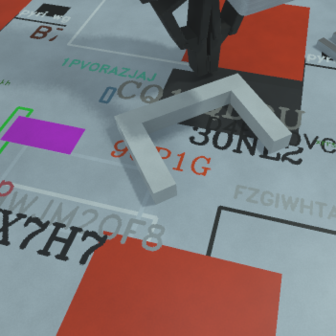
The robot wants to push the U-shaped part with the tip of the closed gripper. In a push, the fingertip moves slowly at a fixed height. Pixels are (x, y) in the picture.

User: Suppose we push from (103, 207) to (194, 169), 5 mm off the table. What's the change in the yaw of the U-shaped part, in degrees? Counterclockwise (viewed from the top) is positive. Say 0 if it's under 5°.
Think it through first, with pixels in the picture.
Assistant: In the picture, it goes mostly right.
The center of mass is at (195, 122).
The push's line passes below the center of mass.
Pushing right, below the center of mass, turns it counterclockwise.
Answer: 19
